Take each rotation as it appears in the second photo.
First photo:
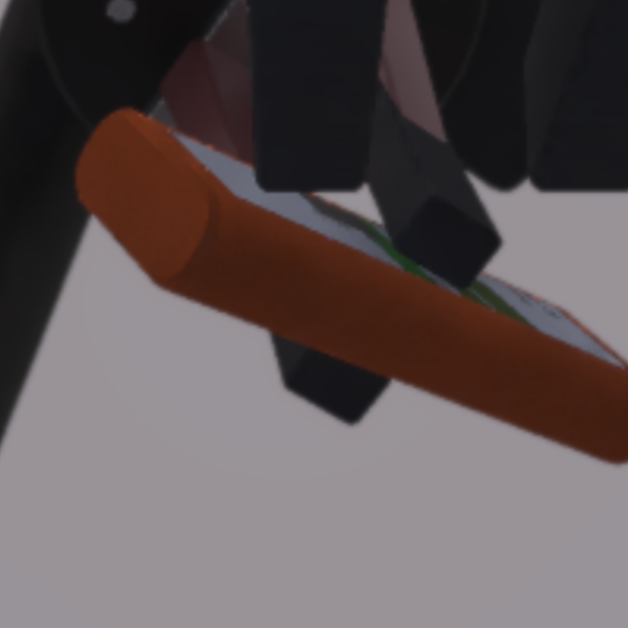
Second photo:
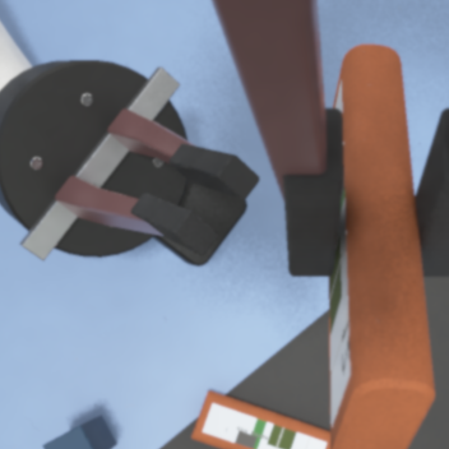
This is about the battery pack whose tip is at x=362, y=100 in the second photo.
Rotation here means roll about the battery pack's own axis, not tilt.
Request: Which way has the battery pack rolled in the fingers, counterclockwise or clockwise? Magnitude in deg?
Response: Clockwise, 7.8°
